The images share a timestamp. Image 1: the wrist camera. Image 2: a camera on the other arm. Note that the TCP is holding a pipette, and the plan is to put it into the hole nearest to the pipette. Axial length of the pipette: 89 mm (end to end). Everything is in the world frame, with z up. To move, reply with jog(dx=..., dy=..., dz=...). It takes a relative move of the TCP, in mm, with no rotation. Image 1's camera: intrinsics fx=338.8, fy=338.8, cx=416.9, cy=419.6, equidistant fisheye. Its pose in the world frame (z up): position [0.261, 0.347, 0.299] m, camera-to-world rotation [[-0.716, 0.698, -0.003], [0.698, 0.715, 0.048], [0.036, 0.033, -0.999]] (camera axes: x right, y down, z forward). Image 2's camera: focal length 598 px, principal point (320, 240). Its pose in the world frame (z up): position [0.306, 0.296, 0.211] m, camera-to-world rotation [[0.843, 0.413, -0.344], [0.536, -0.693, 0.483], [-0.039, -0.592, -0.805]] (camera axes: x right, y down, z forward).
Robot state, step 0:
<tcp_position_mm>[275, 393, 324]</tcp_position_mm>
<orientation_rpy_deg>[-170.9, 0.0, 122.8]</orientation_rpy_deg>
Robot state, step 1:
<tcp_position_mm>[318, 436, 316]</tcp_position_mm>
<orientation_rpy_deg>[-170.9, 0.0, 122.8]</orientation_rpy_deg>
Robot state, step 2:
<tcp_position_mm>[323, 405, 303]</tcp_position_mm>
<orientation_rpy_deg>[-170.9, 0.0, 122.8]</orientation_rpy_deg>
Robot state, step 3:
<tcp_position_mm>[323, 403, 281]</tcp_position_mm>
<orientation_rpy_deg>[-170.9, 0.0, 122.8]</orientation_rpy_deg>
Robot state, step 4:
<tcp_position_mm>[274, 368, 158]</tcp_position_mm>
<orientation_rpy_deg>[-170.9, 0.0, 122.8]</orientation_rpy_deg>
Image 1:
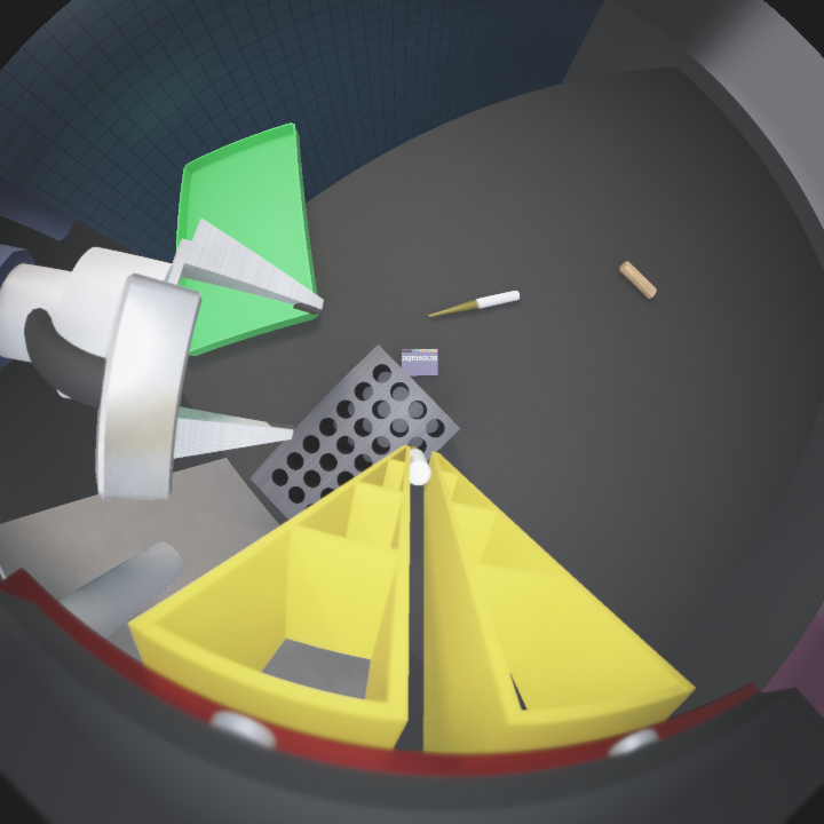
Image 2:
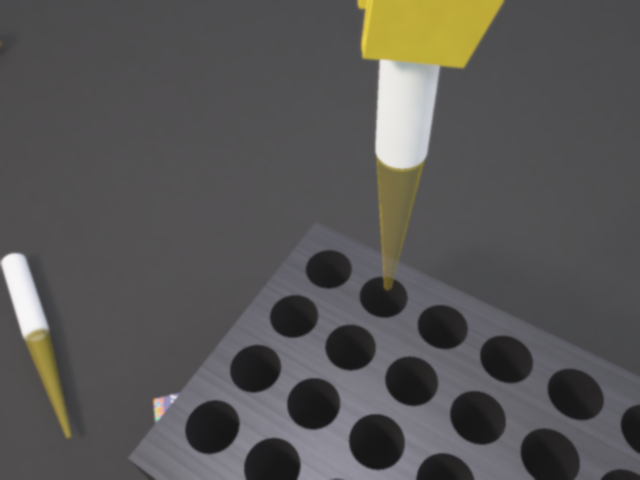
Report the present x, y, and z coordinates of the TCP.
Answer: [274, 368, 158]

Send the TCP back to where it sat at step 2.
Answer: jog(dx=49, dy=37, dz=145)
